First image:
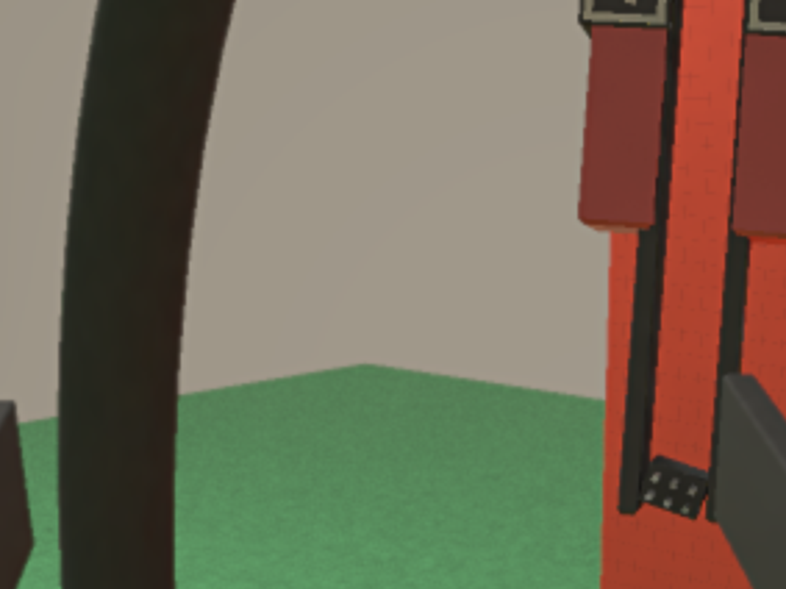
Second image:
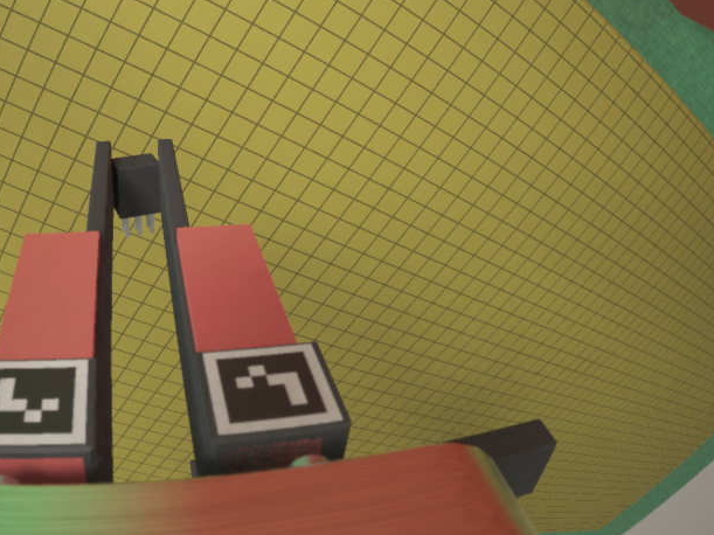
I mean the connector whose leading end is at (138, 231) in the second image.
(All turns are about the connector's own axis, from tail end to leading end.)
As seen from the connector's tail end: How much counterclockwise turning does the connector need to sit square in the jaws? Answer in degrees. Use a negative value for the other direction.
-15
